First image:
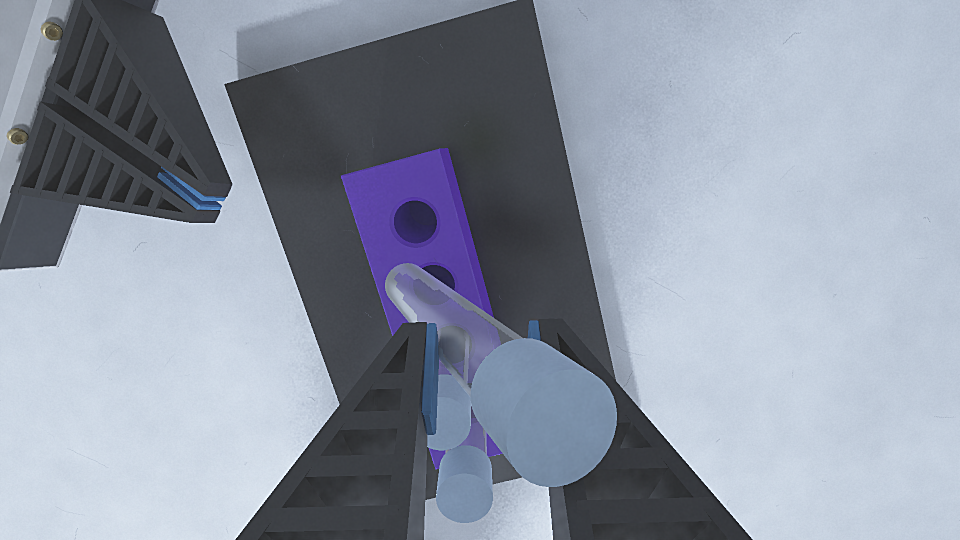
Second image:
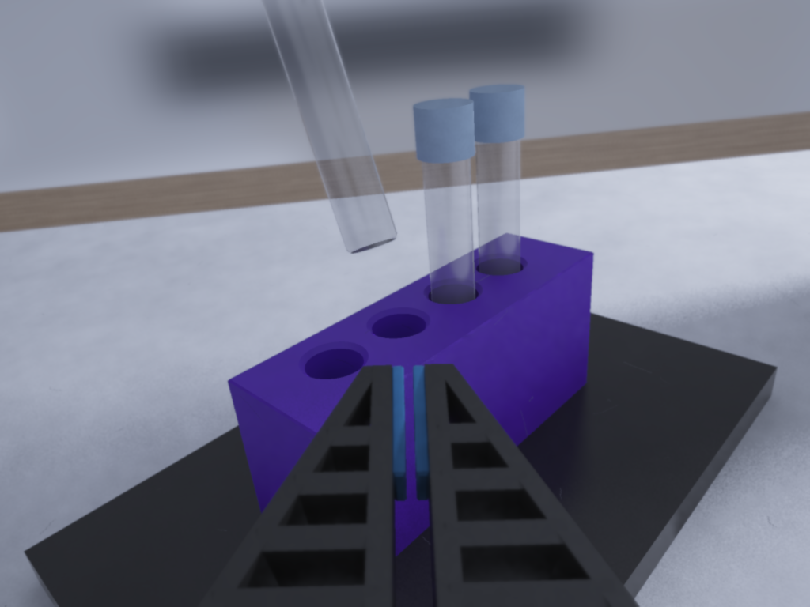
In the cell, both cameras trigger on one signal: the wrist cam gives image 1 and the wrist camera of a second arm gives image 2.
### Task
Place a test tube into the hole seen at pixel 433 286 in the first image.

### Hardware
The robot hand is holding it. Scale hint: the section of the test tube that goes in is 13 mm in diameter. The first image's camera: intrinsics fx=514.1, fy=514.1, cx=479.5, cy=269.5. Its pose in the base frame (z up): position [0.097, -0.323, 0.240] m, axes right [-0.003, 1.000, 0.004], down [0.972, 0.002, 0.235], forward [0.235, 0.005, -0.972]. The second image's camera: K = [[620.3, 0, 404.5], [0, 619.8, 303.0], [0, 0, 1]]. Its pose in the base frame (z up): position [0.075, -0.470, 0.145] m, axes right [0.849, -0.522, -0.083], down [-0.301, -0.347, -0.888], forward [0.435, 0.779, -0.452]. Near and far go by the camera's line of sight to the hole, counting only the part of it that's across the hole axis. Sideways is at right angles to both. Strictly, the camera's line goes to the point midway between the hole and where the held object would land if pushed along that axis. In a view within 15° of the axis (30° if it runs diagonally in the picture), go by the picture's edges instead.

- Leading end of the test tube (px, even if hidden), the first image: (406, 284)
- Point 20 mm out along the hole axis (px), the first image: (428, 303)
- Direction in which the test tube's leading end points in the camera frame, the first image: [-0.34, -0.16, 0.93]
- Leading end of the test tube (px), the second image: (373, 245)
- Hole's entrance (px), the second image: (398, 322)
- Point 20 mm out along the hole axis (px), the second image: (391, 254)
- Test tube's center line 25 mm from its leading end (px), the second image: (339, 144)
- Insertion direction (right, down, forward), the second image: [0.08, 0.89, 0.45]
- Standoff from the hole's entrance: 26.5 mm
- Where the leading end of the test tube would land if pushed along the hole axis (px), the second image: (384, 340)
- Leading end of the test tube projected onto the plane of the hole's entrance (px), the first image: (416, 264)
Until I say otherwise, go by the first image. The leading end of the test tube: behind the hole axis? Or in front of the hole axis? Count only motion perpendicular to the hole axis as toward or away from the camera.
In front
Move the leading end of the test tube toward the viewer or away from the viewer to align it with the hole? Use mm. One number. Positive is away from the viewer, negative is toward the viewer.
5.1
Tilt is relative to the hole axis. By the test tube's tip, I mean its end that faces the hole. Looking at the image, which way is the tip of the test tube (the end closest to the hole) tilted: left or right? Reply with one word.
left
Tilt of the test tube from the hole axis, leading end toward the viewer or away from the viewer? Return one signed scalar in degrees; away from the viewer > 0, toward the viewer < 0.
11
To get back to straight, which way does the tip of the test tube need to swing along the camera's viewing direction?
Toward the camera
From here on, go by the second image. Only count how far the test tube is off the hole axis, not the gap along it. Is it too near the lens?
Yes
